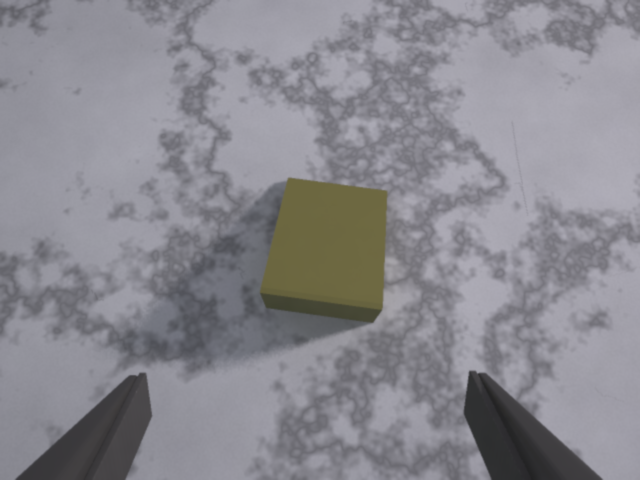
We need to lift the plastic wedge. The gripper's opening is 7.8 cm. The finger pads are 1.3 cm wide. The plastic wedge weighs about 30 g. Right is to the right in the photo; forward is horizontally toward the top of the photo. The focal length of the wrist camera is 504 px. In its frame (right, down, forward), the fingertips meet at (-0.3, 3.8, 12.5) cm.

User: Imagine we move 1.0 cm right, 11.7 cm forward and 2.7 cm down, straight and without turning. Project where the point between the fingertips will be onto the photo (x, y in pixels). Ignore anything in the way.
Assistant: (338, 68)

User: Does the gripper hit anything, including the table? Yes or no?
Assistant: No

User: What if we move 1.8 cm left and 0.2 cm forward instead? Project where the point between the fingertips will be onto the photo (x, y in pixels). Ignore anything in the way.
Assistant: (237, 385)
